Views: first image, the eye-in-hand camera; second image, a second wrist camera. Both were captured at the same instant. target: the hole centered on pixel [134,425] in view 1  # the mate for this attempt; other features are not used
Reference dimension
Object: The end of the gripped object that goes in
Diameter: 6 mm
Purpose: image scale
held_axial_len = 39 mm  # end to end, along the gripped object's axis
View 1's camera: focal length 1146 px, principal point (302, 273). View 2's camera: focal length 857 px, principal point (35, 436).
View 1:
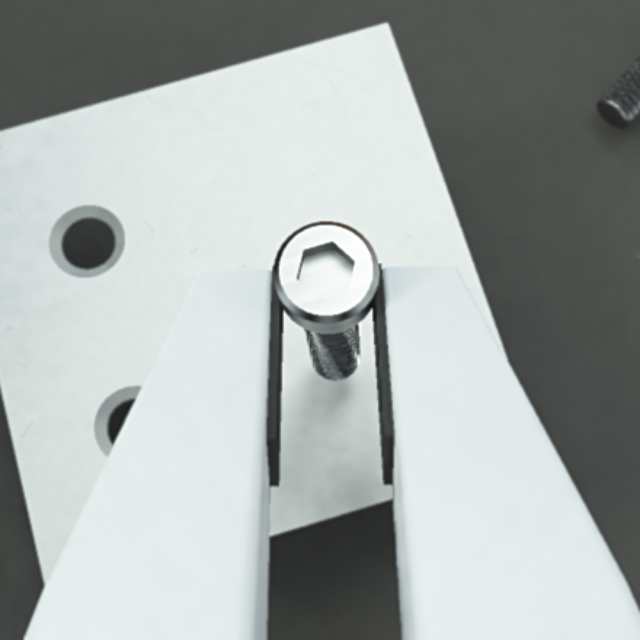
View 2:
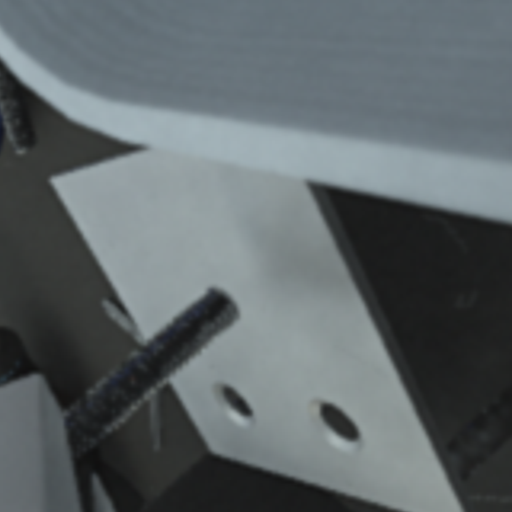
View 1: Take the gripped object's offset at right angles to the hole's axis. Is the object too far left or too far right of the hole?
right

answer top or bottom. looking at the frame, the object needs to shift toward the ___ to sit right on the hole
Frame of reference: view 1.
bottom

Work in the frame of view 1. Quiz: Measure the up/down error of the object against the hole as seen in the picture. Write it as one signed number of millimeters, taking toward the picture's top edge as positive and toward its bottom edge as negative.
+7.1 mm
